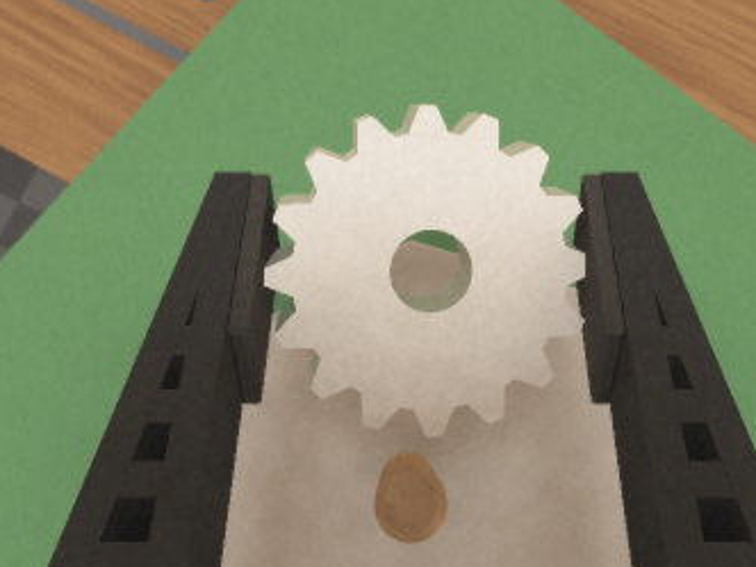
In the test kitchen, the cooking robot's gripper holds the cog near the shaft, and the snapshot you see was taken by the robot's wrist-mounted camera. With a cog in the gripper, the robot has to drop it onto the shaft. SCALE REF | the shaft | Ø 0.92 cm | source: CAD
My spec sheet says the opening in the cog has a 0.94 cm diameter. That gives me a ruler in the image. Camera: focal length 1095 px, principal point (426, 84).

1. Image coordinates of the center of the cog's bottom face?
(421, 256)
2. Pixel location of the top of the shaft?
(410, 504)
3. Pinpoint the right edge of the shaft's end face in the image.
(438, 504)
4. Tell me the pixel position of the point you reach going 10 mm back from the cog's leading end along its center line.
(430, 269)
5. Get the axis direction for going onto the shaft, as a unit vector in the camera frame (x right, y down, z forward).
[-0.02, 0.29, 0.96]
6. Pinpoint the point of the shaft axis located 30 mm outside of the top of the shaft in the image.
(413, 528)
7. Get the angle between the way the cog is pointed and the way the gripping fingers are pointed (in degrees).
43 degrees
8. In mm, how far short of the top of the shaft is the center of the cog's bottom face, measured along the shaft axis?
Hard to tell when looking along the axis: about 4 to 20 mm. A side view would help.
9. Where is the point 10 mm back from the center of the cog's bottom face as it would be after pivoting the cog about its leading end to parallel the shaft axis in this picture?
(422, 244)
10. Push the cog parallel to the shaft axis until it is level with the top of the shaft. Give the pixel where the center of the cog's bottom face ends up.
(419, 267)
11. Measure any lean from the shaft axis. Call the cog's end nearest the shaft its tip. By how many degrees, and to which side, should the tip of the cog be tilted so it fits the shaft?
5° to the right
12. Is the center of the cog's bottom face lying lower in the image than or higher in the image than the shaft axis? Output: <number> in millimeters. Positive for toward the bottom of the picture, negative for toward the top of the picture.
-29
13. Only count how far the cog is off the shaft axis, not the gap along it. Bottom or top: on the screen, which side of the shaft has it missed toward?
top
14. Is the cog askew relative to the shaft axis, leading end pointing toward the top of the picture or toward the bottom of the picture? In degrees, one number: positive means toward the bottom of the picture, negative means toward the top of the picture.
-17
